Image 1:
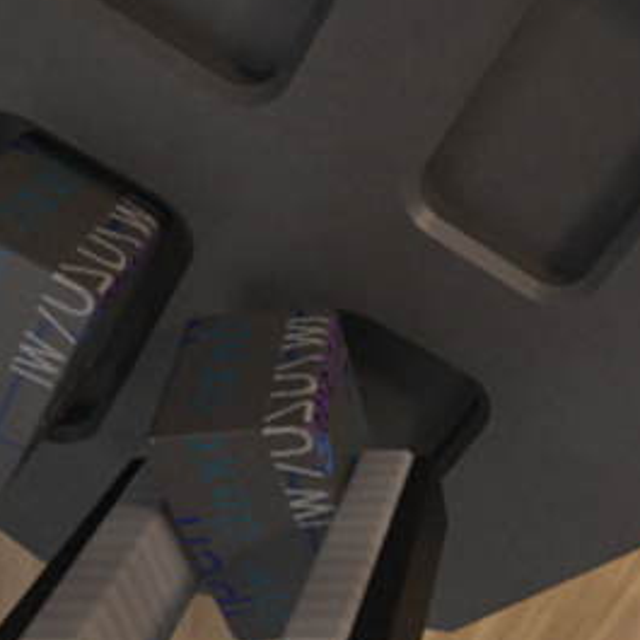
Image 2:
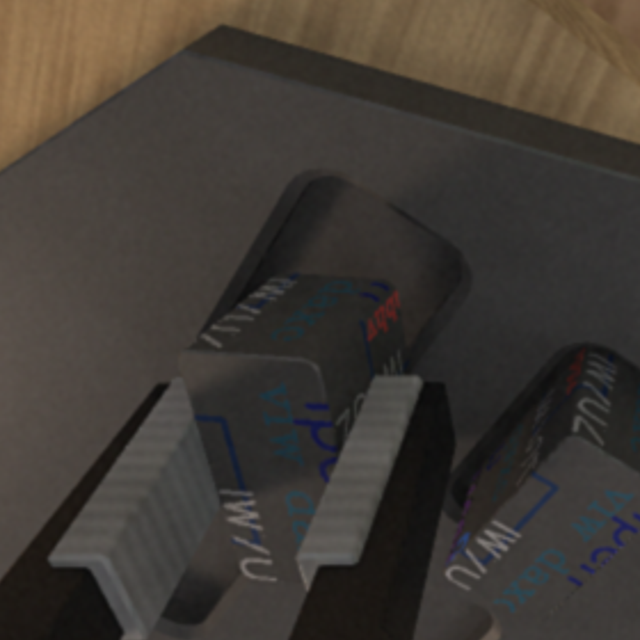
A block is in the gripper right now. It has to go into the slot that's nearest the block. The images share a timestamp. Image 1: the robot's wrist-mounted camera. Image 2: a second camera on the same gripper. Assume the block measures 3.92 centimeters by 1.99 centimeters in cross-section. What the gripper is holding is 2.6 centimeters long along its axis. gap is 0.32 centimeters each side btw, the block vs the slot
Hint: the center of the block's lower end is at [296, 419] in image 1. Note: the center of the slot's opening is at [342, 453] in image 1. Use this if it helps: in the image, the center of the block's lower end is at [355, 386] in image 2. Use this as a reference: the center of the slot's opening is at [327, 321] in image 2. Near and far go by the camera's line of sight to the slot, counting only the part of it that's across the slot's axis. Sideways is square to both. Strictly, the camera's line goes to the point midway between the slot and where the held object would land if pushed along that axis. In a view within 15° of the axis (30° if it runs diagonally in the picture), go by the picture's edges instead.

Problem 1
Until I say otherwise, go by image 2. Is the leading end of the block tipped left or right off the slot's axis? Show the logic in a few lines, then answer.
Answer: Leading end at [355, 386]
20 mm back along its center line: [295, 455]
If it were straight, that would be at [312, 465]
The difference has a component of 19.2 px left
At about 7.25 px/mm, that's 19.2 / 7.25 = 2.6 mm
Its back end leans asin(2.6 / 20) = 7° that way, so its leading end points right
Answer: right

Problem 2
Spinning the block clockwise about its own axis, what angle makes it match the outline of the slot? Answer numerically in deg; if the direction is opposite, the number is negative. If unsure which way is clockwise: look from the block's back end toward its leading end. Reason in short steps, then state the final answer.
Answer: Across its leading end, its midline runs from [297, 381] to [414, 390]
Matched to the slot, that would run from [302, 349] to [406, 422]
So it's rolled about 39° counterclockwise
Answer: 39

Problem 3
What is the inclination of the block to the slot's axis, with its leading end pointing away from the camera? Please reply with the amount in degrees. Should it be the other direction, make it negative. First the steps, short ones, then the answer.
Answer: If it were straight, the block would be seen about 40° from end-on
It's seen about 40° from end-on
Its back end leans 40 - 40 = 0°
Answer: 0

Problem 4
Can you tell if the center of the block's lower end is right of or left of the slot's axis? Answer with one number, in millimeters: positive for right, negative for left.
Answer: 8.7

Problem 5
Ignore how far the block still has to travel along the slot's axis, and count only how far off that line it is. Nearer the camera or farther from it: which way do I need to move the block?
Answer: Nearer the camera.
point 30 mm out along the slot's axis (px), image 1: [292, 589]
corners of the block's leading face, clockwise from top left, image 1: [182, 315], [334, 304], [390, 506], [263, 518]
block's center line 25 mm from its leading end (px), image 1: [271, 542]
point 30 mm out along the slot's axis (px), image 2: [253, 436]
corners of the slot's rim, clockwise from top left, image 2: [315, 167], [472, 269], [337, 448], [193, 368]
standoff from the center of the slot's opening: 4.2 mm
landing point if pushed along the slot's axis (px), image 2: [363, 371]
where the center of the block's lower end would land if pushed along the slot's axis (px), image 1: [303, 403]
